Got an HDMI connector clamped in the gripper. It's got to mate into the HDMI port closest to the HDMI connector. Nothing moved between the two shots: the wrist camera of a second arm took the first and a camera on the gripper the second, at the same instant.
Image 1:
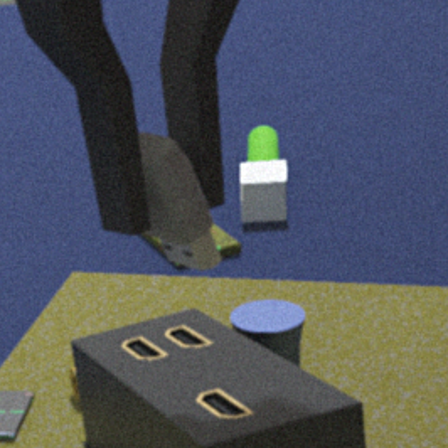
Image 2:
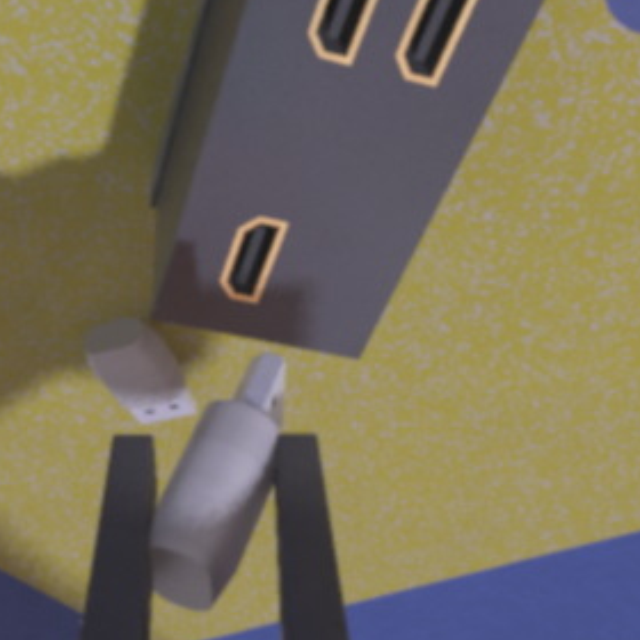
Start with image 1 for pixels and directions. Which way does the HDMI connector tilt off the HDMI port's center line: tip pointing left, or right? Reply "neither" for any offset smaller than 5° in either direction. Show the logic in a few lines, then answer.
Tip at (191, 259)
20 mm back along its center line: (160, 185)
If it were straight, that would be at (180, 168)
The difference has a component of 21.7 px left
At about 4.98 px/mm, that's 21.7 / 4.98 = 4.4 mm
Its rear end leans asin(4.4 / 20) = 13° that way, so its tip points right
Final answer: Right

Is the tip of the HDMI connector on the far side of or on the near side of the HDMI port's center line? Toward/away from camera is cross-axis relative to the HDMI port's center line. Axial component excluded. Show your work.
Image 1: tip at (191, 259), HDMI port at (221, 404)
Image 2: tip at (268, 386), HDMI port at (250, 259)
Let g be the gap along the axis, d the offset away from image 1's camera, and s the offset to the right in image 1
s ≈ -2.6 mm
In image 1 it looks 31.3 mm out along the axis: 0.92 g + 0.4 d = 31.3
In image 2 it looks 16.0 mm out along the axis: 0.65 g - 0.57 d + 0.5 s = 16.0
Solving: g = 31.6 mm, d = 5.6 mm
Final answer: Far side

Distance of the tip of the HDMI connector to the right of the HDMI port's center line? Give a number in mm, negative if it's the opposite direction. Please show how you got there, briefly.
Tip at (191, 259), HDMI port at (221, 404)
Gap along the axis ≈ 31.7 mm
Pushed straight in, it lands at (208, 395)
Its miss has a component of 12.2 px left
Scale that way ≈ 4.72 px/mm
Offset = 12.2 / 4.72 = 2.6 mm
Final answer: -2.6

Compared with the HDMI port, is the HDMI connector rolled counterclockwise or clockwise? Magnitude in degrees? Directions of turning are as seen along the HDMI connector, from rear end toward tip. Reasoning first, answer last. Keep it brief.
Across its tip, its midline runs from (184, 266) to (199, 253)
Matched to the HDMI port, that would run from (182, 265) to (200, 254)
So it's rolled about 15° counterclockwise
Final answer: Counterclockwise, 15°

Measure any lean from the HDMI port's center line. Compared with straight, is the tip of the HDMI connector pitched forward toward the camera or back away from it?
The tip is pitched back away from the camera.

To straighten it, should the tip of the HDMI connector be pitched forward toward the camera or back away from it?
The tip should be pitched forward toward the camera.

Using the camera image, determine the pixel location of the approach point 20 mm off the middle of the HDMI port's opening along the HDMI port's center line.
(211, 318)

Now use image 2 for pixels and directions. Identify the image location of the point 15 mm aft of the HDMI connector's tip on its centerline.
(225, 478)

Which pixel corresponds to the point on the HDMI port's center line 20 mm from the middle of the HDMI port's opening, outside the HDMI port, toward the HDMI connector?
(253, 354)

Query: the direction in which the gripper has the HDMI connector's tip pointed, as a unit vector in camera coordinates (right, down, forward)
[0.36, -0.78, 0.51]

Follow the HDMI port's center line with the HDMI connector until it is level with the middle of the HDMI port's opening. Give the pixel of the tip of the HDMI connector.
(262, 227)

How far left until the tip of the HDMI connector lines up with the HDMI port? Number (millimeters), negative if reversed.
+1.9

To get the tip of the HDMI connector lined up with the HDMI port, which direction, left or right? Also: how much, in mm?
Left, 1.9 mm
